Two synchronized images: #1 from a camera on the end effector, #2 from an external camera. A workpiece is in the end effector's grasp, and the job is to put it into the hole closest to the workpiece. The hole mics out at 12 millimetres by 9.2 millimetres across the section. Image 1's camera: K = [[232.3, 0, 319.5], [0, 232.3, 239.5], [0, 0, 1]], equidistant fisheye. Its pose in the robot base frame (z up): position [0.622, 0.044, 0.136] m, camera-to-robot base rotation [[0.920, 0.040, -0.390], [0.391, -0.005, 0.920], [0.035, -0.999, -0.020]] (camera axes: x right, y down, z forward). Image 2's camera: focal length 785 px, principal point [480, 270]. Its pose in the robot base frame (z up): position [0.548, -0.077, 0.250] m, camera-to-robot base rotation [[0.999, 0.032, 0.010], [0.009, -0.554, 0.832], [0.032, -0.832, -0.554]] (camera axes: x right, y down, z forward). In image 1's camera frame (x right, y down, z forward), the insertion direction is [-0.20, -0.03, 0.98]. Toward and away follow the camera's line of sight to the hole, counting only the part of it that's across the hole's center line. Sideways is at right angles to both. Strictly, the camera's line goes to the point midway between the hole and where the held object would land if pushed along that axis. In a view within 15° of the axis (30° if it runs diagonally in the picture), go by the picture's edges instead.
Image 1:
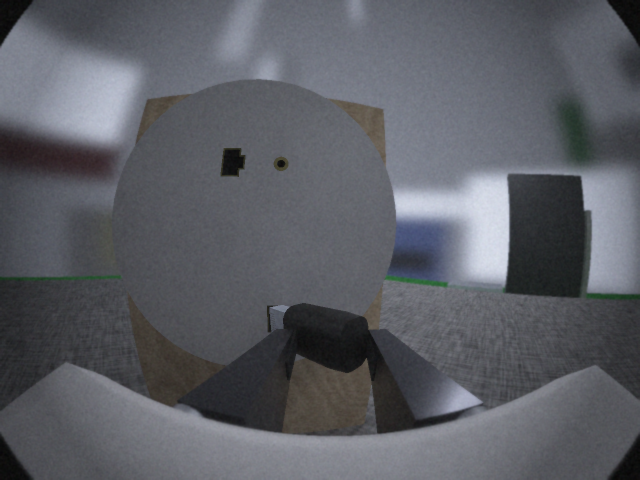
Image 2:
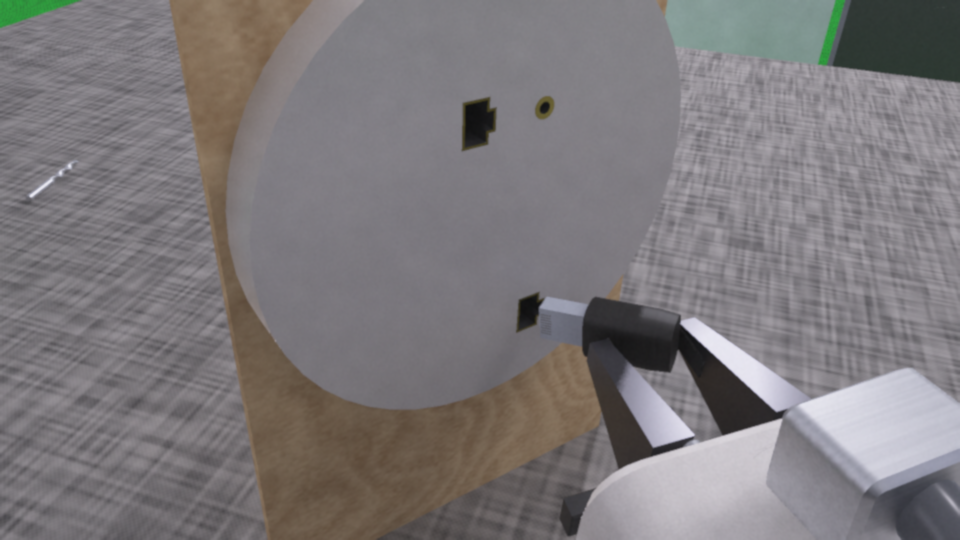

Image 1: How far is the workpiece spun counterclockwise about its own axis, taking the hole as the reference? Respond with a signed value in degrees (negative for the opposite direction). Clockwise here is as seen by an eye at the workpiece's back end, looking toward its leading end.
2.6
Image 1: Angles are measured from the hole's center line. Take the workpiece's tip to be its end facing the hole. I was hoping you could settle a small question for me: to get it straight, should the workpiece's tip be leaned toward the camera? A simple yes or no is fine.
Yes
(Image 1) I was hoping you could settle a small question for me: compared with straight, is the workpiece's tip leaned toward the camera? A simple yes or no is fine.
No
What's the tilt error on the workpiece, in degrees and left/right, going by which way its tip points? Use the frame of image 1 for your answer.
31.9° left
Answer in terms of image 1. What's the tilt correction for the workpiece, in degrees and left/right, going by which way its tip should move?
31.9° right
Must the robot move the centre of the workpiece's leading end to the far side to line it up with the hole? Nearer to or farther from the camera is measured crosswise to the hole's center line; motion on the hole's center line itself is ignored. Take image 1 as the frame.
Yes
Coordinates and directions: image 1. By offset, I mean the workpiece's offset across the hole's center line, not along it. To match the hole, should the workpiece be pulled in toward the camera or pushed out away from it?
Pushed out
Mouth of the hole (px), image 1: [276, 319]
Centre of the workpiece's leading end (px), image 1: [276, 319]
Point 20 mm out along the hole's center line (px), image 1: [277, 337]
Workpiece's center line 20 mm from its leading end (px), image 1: [307, 330]
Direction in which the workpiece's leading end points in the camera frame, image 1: [-0.69, 0.06, 0.72]
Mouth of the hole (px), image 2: [527, 312]
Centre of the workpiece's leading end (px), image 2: [542, 317]
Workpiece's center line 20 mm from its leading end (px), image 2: [604, 329]
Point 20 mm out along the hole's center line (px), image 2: [566, 345]
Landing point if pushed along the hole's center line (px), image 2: [528, 304]
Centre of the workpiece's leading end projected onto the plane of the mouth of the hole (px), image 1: [276, 313]
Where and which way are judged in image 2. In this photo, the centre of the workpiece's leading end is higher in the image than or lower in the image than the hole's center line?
Higher
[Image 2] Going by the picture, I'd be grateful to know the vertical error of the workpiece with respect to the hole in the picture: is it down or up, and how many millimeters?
Up, 1.9 mm
